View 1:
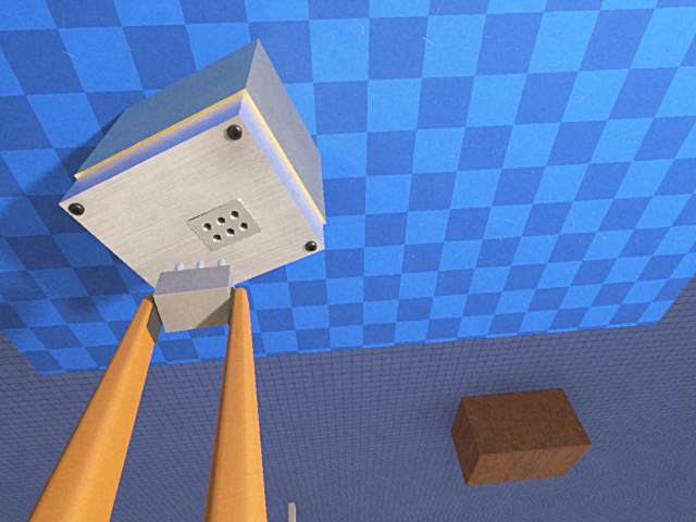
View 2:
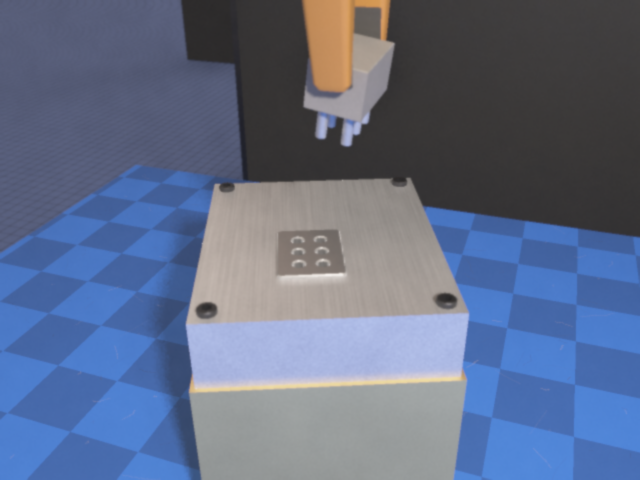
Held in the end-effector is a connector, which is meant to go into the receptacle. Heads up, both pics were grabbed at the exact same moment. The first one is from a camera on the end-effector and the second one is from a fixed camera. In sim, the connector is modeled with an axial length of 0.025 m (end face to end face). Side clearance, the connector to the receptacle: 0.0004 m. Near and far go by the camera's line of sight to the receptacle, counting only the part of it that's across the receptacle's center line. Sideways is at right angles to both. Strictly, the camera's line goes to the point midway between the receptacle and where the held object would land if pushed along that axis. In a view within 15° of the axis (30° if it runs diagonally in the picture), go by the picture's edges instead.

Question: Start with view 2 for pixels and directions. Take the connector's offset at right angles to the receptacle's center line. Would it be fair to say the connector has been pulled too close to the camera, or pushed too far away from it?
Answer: pulled

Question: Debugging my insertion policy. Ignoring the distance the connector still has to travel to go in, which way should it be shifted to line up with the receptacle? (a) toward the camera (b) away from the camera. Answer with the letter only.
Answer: b

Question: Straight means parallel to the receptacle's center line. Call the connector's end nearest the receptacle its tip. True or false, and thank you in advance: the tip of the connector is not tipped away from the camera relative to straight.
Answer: False

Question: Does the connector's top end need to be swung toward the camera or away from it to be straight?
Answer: The top end needs to be swung away from the camera.

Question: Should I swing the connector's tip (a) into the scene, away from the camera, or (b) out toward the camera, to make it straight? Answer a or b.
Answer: b

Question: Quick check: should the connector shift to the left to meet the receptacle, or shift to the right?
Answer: It should shift to the left.

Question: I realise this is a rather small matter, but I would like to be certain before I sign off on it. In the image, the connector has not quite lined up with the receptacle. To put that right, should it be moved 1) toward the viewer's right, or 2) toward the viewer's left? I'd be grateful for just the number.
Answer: 2

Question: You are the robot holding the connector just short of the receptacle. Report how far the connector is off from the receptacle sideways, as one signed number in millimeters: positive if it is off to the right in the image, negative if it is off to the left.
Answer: +10.6 mm

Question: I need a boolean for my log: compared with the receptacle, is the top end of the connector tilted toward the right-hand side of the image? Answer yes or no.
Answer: yes

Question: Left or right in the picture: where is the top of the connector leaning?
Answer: Right

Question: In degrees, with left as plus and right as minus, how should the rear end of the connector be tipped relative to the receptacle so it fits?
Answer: +6°

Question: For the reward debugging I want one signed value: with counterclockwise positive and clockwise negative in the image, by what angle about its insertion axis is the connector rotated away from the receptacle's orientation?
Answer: -24°

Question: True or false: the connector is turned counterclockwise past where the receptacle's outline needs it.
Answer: False

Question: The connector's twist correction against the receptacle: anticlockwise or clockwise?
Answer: The twist correction is anticlockwise.
